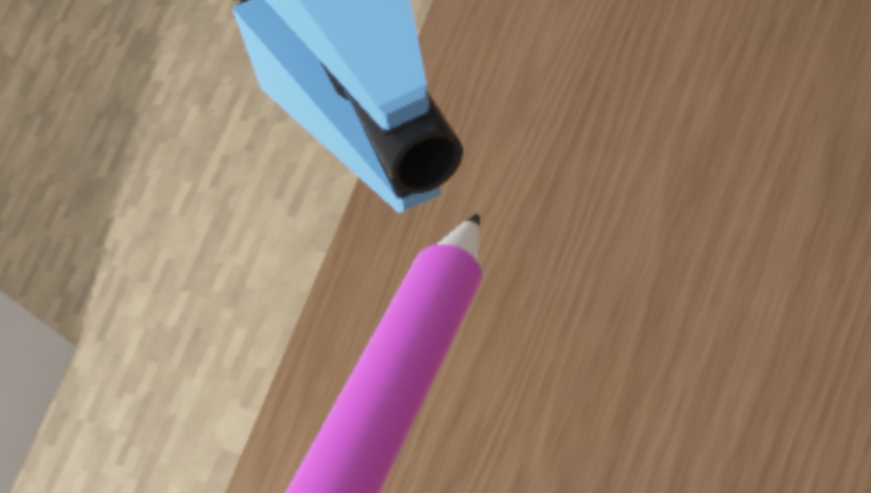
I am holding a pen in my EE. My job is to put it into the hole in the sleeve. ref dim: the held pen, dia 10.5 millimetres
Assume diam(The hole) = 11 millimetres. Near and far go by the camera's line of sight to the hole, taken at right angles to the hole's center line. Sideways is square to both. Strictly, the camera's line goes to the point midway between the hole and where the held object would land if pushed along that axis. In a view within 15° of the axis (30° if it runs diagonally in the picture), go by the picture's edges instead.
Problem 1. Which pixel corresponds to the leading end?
(476, 216)

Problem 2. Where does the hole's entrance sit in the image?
(427, 163)

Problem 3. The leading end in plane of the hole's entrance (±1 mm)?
no

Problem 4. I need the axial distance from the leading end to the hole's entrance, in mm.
24 mm

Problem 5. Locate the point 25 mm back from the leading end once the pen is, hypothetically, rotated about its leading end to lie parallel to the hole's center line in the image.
(540, 319)

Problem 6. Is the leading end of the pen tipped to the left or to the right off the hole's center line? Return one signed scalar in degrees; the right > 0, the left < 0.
30

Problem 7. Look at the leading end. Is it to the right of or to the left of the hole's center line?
right

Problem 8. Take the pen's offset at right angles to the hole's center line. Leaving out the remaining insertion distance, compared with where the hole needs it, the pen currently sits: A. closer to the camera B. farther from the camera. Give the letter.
A
